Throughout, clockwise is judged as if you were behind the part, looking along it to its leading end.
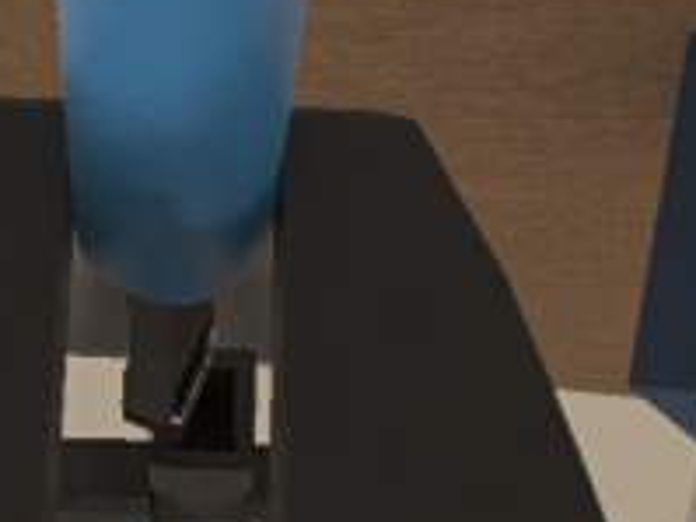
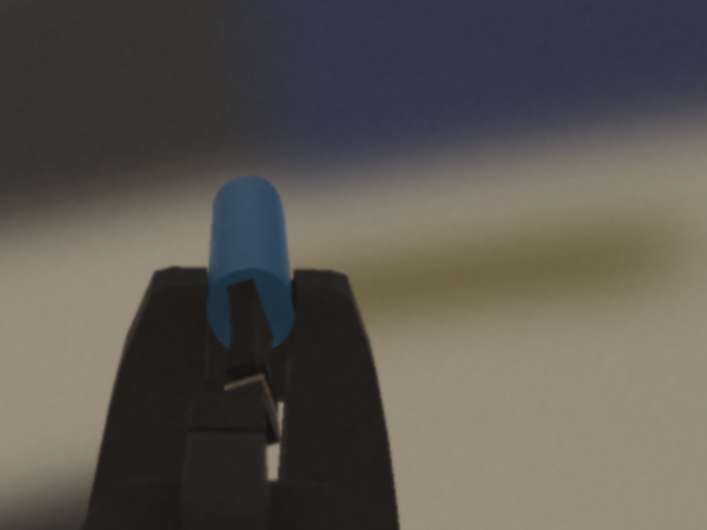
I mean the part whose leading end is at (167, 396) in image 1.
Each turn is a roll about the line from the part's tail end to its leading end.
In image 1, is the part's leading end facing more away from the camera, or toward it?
away
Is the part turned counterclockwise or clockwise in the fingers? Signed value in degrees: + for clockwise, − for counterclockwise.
21
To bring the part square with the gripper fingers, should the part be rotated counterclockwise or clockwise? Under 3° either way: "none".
counterclockwise
